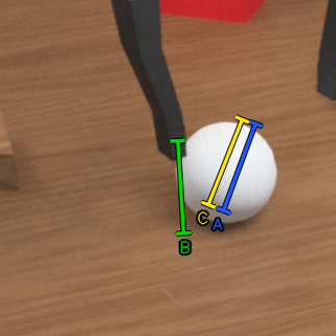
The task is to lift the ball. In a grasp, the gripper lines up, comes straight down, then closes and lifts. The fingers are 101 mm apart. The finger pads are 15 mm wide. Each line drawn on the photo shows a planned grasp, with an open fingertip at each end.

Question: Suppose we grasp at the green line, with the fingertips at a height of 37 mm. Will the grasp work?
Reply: No
